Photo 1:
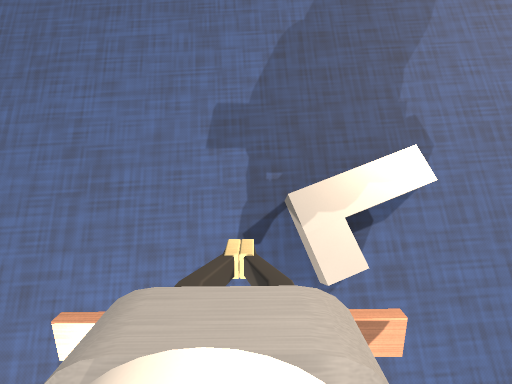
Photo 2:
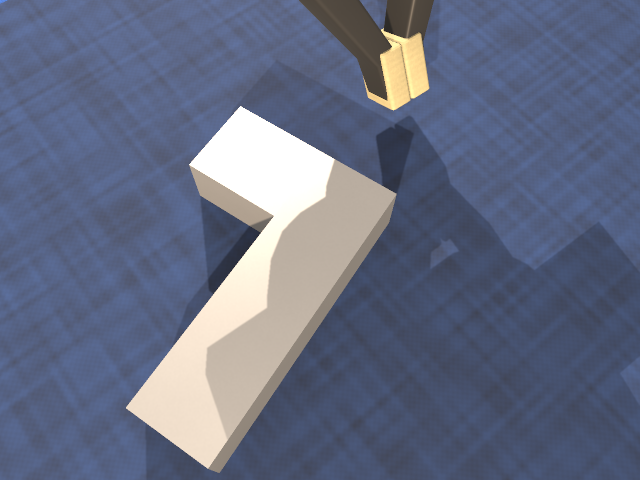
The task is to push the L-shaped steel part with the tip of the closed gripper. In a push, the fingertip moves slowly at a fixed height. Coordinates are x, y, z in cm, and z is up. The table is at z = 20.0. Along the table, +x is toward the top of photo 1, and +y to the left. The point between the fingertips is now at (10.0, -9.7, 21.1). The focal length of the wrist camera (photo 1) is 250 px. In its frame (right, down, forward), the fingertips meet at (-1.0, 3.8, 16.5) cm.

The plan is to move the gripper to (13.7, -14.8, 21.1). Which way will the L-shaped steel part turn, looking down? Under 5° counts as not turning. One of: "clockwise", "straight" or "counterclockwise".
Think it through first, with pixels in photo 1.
The push goes from (241, 250) to (314, 196).
In photo 1, it goes mostly right.
The center of mass is at (351, 205).
The push's line passes above the center of mass.
Pushing right, above the center of mass, turns it clockwise.
Answer: clockwise
